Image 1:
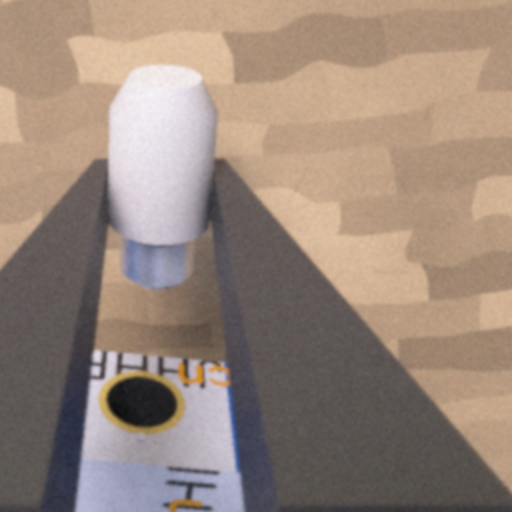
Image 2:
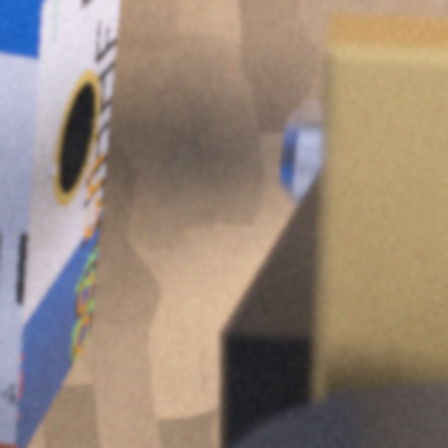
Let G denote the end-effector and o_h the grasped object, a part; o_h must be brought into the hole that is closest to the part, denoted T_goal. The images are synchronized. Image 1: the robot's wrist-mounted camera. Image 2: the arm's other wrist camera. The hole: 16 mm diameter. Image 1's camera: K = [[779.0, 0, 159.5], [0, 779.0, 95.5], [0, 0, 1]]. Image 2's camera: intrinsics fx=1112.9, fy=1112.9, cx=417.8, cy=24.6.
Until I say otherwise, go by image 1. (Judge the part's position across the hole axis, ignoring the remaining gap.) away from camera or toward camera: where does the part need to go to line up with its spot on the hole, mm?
toward camera, 6.2 mm
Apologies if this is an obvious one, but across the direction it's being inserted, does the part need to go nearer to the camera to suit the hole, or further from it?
nearer
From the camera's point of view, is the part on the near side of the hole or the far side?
The far side.
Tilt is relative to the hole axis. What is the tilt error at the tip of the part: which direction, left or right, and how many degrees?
Right, 4°
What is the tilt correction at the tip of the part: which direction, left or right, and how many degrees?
Left, 4°
